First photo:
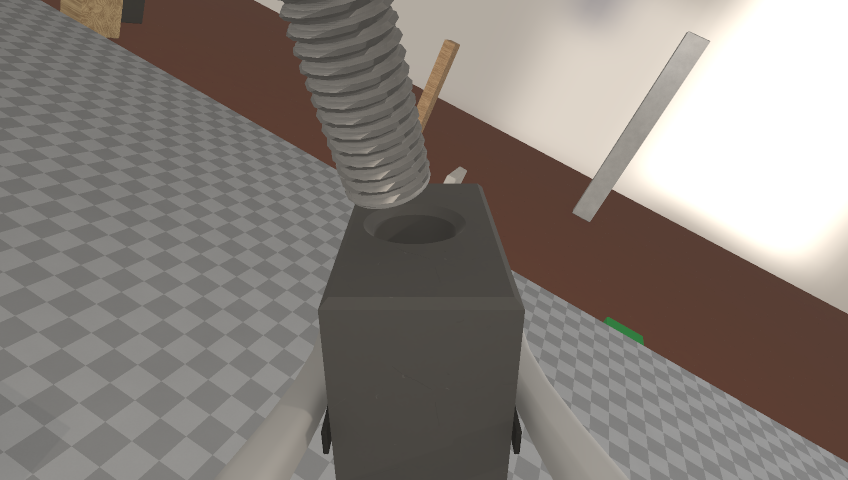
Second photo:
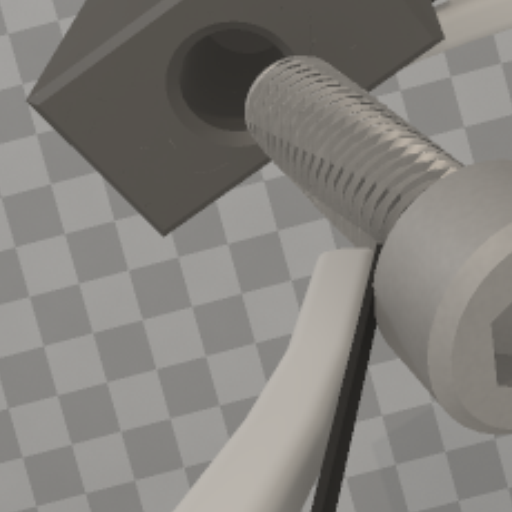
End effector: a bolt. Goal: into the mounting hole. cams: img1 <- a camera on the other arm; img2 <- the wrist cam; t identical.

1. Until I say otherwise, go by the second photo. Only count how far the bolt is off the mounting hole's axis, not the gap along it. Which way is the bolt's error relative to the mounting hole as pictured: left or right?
Right

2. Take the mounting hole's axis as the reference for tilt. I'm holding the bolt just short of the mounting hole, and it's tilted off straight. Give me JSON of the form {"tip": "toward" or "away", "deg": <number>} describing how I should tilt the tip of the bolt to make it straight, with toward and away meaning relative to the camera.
{"tip": "toward", "deg": 5}

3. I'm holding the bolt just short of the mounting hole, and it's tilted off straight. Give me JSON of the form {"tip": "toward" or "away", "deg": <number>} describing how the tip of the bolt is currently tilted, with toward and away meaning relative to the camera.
{"tip": "away", "deg": 5}

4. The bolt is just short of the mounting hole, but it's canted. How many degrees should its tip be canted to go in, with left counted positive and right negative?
-21°

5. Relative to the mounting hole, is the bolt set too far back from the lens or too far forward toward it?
Too far forward toward the lens, 2.1 mm.

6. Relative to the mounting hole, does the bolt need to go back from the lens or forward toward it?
Back from the lens, 2.1 mm.

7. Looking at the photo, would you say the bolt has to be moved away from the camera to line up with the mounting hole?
Yes
